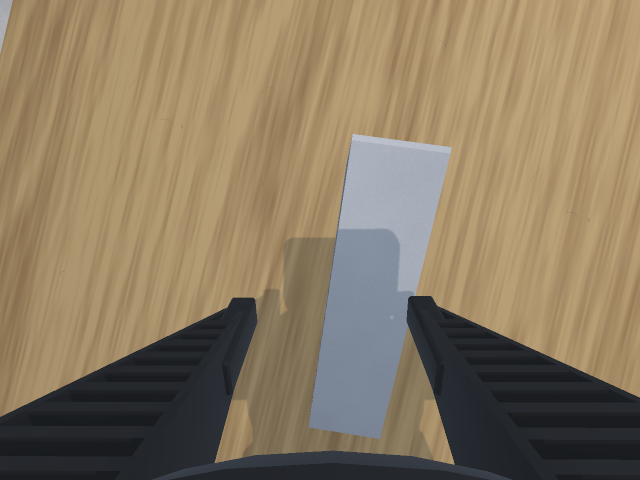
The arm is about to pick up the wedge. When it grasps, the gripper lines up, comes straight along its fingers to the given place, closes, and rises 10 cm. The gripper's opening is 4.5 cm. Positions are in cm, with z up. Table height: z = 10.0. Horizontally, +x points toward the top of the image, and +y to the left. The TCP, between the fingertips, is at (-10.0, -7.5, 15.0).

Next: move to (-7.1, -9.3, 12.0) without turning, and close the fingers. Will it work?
Yes
